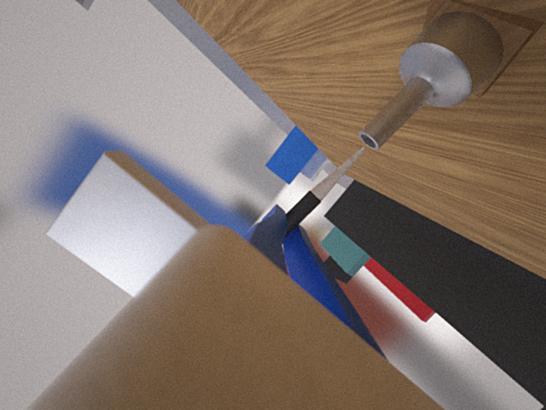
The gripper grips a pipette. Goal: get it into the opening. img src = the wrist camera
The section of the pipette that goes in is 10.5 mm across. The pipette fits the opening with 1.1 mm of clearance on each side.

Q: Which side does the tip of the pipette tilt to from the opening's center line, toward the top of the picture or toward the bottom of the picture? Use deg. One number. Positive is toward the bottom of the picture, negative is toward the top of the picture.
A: 0
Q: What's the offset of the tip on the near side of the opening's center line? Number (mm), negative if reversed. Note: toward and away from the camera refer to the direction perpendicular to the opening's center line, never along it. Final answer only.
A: 5.6
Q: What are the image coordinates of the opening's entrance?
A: [368, 141]
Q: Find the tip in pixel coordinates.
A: [364, 147]
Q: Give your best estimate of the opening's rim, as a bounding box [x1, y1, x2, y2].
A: [360, 134, 375, 147]
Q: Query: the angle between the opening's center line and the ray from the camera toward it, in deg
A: 73 degrees
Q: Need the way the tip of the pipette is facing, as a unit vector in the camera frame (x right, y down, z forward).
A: [0.68, -0.70, -0.19]
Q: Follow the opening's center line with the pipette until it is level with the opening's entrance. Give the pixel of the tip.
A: [371, 140]
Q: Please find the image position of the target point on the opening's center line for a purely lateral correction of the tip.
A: [361, 148]
